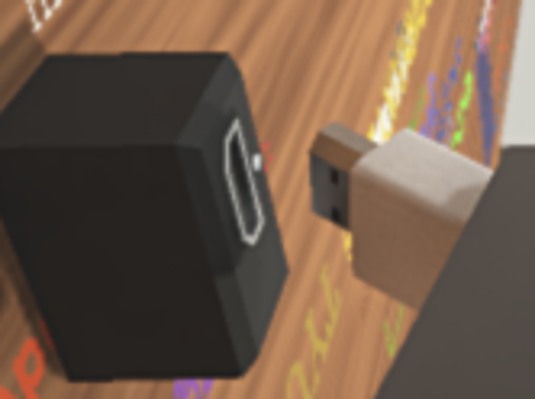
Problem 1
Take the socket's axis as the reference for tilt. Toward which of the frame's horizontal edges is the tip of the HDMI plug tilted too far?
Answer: Toward the top edge

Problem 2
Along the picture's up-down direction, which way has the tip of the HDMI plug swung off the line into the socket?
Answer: Upward

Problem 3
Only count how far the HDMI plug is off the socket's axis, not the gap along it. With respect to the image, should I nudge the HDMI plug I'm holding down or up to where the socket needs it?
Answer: down

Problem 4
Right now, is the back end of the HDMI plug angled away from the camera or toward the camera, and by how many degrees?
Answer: Toward the camera, 21 degrees

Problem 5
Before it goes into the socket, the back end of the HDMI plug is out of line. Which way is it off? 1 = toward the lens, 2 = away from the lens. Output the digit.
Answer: 1

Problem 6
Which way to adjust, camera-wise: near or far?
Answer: Near.

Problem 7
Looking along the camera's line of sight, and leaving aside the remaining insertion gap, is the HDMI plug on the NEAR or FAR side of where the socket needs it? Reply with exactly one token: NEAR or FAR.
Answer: FAR

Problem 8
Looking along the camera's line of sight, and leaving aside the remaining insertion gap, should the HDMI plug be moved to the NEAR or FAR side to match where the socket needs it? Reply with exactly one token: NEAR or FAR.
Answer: NEAR
